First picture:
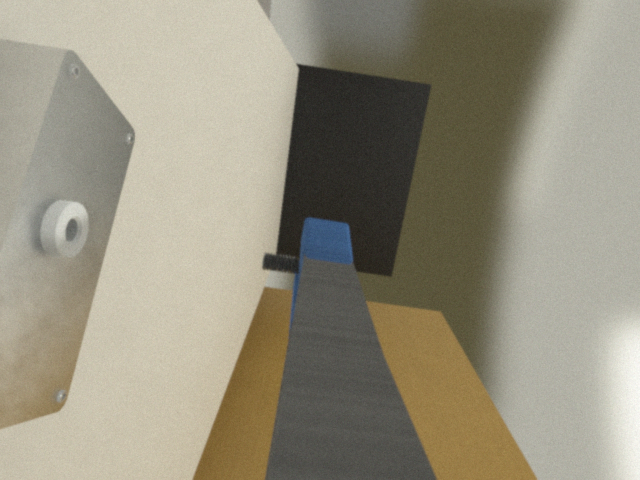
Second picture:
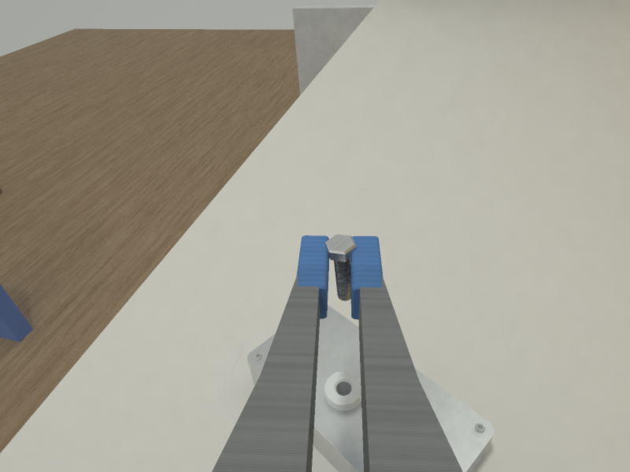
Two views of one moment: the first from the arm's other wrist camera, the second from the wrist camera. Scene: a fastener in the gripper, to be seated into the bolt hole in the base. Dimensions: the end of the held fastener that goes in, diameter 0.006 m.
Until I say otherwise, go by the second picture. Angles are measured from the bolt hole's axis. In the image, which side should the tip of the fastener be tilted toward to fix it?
Left

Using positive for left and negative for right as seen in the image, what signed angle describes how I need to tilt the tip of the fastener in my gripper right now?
2.1°

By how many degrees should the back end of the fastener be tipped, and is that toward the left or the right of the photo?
2.1°, toward the right.

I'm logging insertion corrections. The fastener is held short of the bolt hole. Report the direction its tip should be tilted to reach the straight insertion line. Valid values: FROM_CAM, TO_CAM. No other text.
TO_CAM

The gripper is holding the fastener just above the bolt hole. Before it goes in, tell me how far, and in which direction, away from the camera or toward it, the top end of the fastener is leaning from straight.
2.9 degrees, toward the camera

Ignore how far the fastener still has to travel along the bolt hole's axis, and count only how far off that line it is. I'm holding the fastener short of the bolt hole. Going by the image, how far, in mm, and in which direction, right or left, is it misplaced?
2 mm, right

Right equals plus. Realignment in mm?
-2 mm

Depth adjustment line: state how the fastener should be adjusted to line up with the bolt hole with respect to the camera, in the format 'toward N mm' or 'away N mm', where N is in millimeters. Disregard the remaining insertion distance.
toward 1 mm
